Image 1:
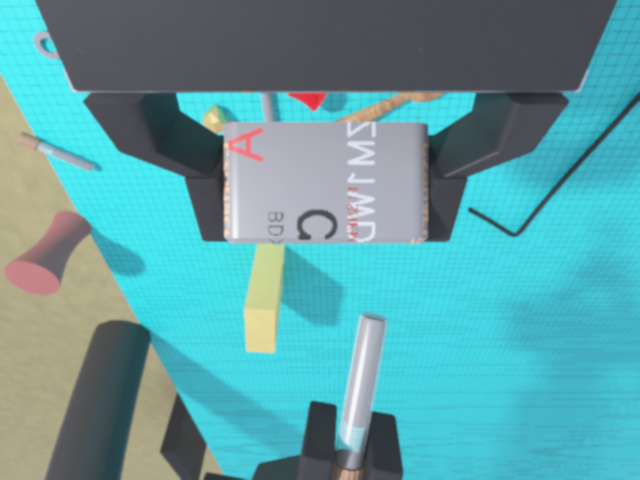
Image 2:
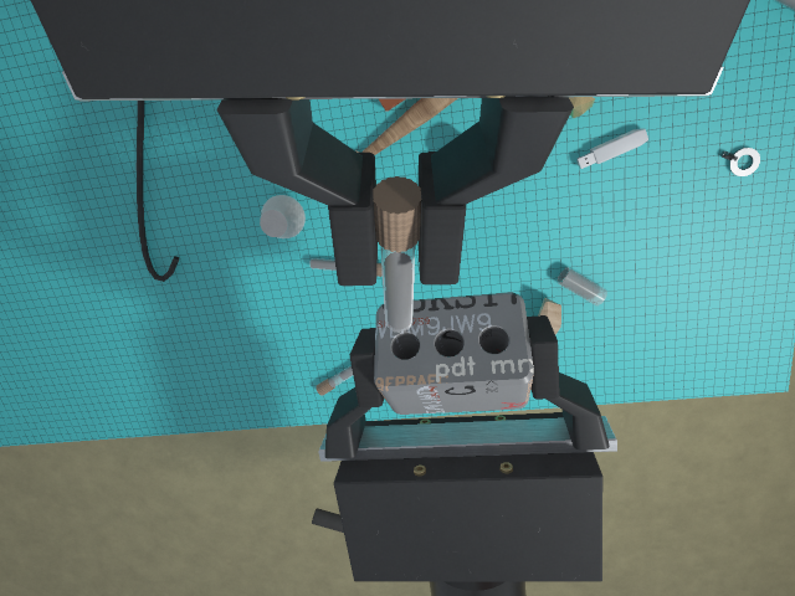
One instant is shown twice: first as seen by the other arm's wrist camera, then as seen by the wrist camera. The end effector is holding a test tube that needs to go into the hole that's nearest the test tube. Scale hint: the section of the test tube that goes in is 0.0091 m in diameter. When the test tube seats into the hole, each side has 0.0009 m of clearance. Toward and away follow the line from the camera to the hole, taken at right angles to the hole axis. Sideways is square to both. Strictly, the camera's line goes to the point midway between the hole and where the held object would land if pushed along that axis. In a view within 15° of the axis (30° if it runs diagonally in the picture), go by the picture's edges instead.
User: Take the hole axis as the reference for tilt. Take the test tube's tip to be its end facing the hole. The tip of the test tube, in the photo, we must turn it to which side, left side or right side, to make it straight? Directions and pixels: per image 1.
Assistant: left
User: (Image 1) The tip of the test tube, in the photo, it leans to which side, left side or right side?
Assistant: right
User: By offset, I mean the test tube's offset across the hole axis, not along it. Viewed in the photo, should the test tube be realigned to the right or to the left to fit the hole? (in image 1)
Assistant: Right
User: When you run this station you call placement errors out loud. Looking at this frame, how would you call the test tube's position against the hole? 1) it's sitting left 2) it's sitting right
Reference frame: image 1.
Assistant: 1
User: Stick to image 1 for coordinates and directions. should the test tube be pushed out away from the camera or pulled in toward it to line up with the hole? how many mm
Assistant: pushed out away from the camera, 1.4 mm
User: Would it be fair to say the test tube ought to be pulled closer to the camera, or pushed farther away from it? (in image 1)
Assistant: pushed
